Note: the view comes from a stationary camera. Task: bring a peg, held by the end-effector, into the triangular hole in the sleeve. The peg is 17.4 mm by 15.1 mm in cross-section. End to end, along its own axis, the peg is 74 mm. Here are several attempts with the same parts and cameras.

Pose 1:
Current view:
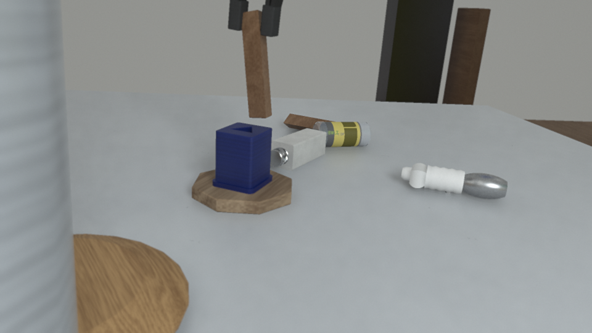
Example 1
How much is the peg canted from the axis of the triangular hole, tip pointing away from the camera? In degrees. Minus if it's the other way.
-7
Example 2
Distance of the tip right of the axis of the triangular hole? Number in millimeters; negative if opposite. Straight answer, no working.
+12.5
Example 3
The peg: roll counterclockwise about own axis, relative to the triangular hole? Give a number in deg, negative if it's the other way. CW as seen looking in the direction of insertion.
-18

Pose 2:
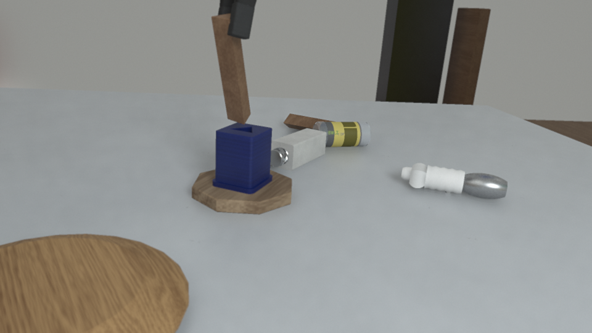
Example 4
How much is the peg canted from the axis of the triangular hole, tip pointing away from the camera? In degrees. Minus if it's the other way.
+12
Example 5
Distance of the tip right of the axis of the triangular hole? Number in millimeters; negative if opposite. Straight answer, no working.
-2.9
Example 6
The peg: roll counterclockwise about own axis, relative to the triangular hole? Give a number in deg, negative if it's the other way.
-18

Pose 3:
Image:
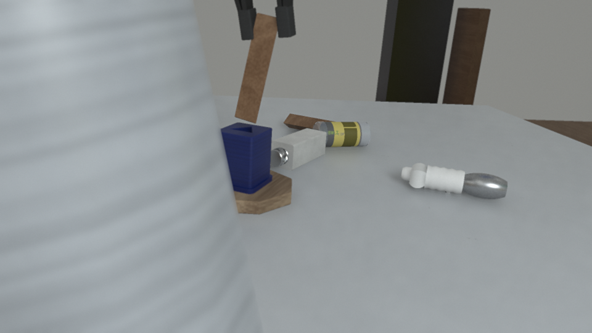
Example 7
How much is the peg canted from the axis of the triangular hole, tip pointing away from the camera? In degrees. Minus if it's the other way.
-3
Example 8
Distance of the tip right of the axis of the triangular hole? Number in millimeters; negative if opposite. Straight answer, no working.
+2.3
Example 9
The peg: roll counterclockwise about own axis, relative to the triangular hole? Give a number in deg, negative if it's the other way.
+1

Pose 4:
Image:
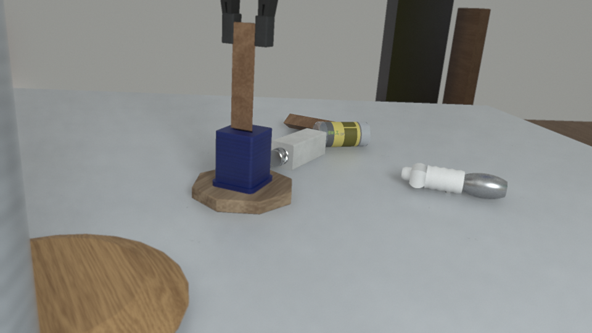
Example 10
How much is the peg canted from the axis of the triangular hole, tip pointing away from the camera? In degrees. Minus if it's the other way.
0
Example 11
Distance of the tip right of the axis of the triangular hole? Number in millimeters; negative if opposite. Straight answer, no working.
0.0
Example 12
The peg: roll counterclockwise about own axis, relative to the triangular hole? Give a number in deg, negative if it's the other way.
0

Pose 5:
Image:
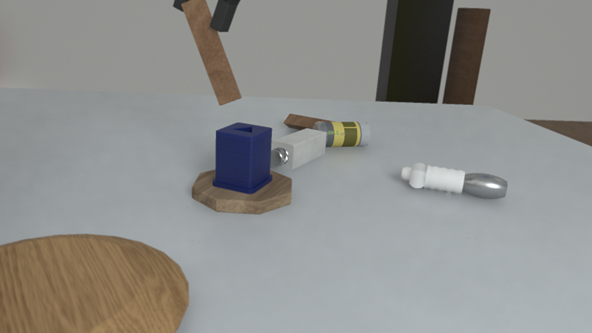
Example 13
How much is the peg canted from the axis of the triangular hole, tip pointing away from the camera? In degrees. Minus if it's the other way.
-11
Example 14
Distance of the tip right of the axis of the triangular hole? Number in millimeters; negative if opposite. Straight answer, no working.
-9.3
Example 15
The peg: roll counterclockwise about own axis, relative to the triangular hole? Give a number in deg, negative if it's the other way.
+16

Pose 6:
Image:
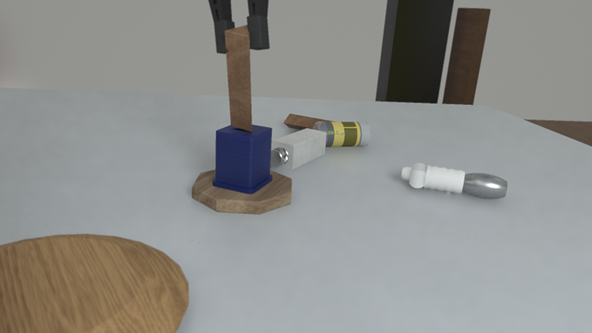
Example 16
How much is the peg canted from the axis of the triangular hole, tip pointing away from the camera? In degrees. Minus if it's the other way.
+22
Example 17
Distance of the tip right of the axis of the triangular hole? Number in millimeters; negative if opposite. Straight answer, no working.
0.0
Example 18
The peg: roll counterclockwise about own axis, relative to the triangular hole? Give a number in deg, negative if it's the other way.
0

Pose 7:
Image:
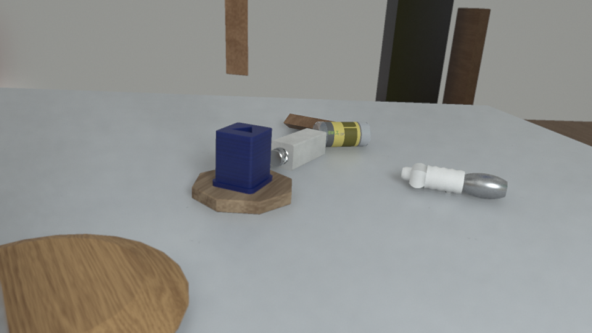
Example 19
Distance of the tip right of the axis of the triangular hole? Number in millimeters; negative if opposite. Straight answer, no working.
-4.1
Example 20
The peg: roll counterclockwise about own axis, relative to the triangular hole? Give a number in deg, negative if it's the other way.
0

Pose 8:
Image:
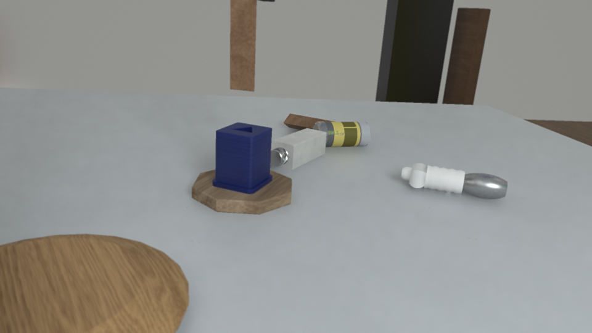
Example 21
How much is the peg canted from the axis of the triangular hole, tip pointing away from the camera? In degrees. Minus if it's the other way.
+5
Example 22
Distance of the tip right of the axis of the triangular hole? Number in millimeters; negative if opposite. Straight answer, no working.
-1.4
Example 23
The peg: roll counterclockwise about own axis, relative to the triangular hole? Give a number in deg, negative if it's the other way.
+15
